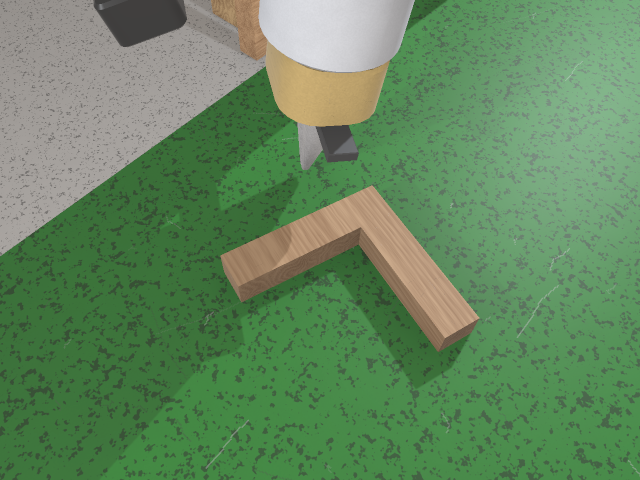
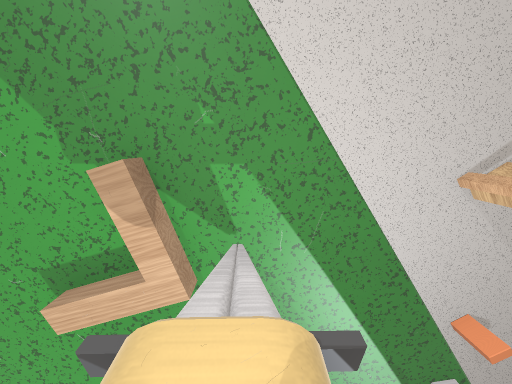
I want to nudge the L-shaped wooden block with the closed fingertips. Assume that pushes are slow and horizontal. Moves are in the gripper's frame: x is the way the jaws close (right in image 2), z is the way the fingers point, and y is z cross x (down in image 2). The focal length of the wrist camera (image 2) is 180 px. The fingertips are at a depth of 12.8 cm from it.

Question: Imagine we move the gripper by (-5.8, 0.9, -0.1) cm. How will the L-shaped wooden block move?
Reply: It slides along with almost no turn.

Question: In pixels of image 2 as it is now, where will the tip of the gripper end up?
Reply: (157, 257)

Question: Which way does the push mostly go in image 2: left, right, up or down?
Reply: left

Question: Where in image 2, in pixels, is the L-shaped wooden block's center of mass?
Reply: (132, 264)
